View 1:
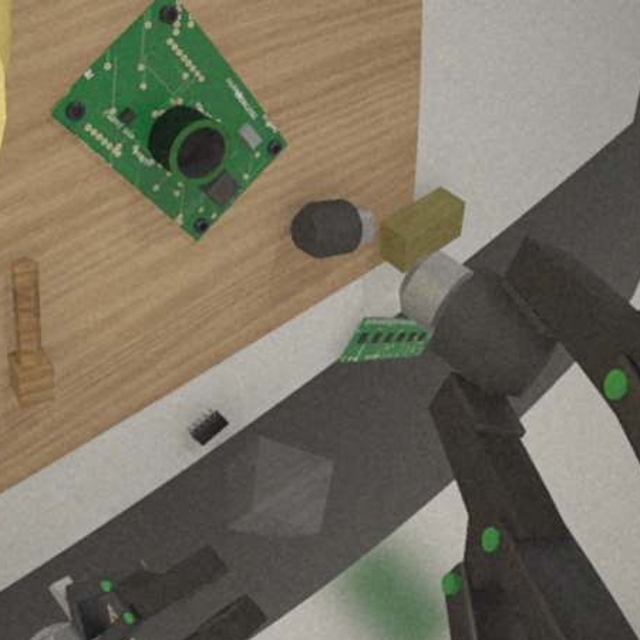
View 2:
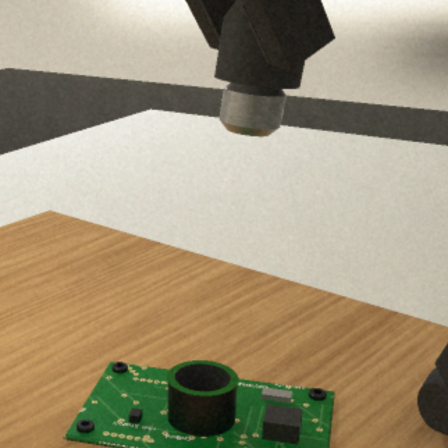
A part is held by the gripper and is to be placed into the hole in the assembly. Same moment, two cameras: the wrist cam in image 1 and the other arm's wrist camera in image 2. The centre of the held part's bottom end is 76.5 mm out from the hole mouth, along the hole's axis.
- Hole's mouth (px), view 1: x=201, y=153
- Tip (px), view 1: x=414, y=276
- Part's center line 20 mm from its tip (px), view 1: x=481, y=324
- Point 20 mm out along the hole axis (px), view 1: x=238, y=179
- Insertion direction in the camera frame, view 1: [-0.52, -0.59, 0.62]
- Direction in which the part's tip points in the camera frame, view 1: [-0.62, -0.58, 0.53]
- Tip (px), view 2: x=247, y=132
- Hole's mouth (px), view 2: x=202, y=377
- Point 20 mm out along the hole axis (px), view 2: x=204, y=320
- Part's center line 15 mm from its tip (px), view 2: x=257, y=78
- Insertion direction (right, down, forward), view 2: [0.03, 0.91, 0.41]
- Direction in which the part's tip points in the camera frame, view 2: [-0.10, 0.92, 0.38]
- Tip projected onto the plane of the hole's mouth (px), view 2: x=235, y=367
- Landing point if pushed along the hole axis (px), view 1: x=235, y=149
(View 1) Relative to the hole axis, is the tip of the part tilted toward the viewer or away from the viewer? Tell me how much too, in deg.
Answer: 7° toward
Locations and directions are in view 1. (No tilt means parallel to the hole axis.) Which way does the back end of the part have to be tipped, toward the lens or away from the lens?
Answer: Toward the lens
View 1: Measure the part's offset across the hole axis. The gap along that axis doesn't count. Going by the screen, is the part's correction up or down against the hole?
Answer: The correction is down on the screen.
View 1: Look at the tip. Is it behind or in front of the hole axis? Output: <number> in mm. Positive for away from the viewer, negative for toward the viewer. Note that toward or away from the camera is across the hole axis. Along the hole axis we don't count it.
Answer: 11
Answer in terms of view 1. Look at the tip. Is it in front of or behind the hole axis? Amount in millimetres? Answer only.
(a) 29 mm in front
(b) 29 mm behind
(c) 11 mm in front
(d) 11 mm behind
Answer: d
